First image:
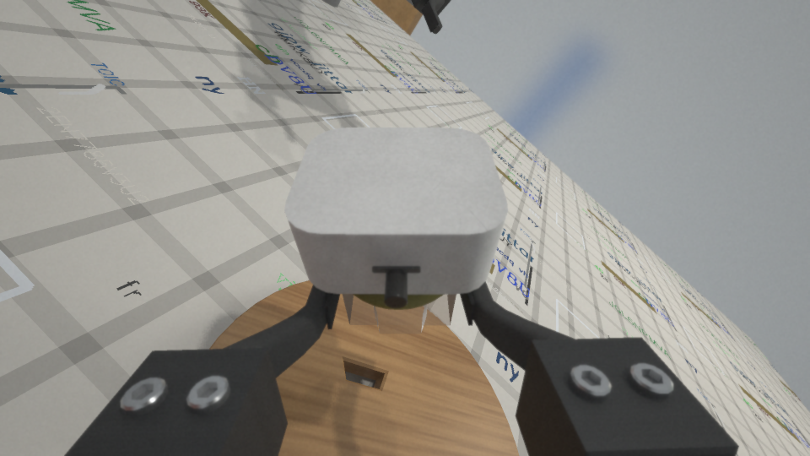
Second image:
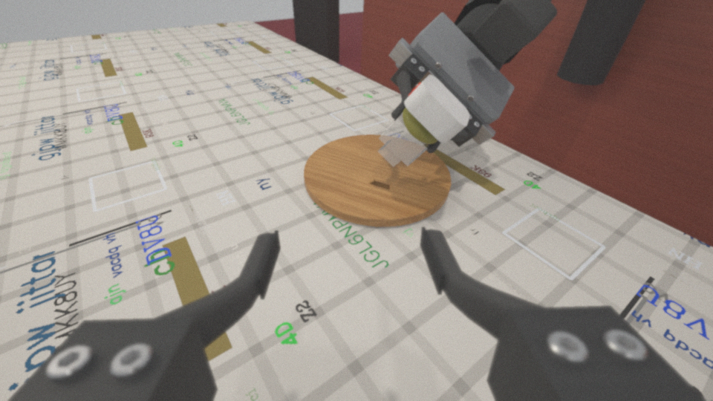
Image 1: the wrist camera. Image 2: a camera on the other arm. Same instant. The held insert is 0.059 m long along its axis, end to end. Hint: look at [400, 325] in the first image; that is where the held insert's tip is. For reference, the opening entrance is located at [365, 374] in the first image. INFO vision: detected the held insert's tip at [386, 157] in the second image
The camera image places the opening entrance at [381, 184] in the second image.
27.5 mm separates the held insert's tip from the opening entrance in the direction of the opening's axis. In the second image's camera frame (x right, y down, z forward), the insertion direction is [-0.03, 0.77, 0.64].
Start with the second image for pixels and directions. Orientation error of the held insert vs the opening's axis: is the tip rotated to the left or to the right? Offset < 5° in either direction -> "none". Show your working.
Tip at [386, 157]
50 mm back along its center line: [436, 110]
If it were straight, that would be at [393, 90]
The difference has a component of 44.6 px to the right
At about 1.58 px/mm, that's 44.6 / 1.58 = 28.2 mm
Its rear end leans asin(28.2 / 50) = 34° that way, so its tip points to the left
So: Left

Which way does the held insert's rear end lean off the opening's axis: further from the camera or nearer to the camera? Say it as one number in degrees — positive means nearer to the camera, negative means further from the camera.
5

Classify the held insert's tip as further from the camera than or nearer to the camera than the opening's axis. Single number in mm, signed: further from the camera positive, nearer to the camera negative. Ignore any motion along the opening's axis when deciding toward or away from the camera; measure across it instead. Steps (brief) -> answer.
The second image: tip at [386, 157], opening at [381, 184]
The first image: tip at [400, 325], opening at [365, 374]
Let g be the gap along the axis, d the offset away from the second image's camera, and s the offset to the right in the second image
s ≈ 2.1 mm
In the second image it looks 19.6 mm out along the axis: 0.8 g + 0.6 d = 19.6
In the first image it looks -4.6 mm across the axis (down is positive): 0.87 d - 0.49 s = -4.6
Solving: g = 27.6 mm, d = -4.1 mm
So: -4.1
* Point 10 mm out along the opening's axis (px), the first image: [379, 362]
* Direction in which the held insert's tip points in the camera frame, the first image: [0.00, 0.70, 0.71]
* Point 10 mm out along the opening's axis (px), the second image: [382, 173]
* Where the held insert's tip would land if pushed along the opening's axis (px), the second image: [383, 187]
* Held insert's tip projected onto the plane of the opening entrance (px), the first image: [358, 363]
